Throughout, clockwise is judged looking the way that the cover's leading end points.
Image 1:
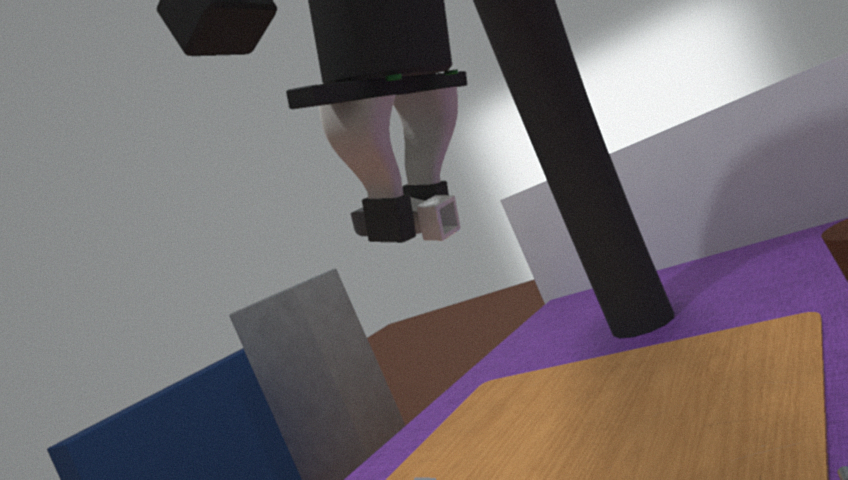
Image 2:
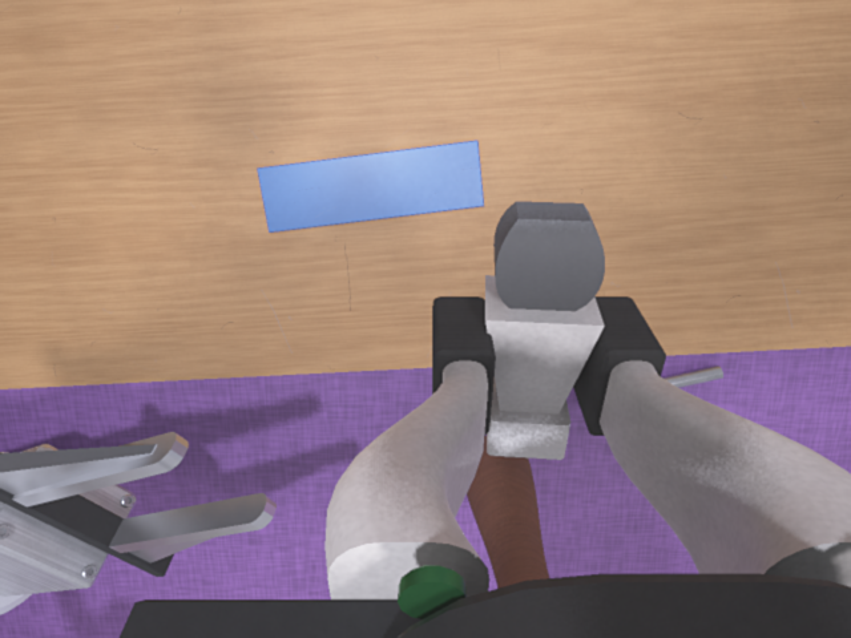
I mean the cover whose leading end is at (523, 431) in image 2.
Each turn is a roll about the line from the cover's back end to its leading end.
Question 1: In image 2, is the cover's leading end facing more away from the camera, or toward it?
away

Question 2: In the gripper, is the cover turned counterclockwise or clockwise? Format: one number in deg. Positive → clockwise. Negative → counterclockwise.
+5

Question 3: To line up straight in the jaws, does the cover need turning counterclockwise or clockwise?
counterclockwise
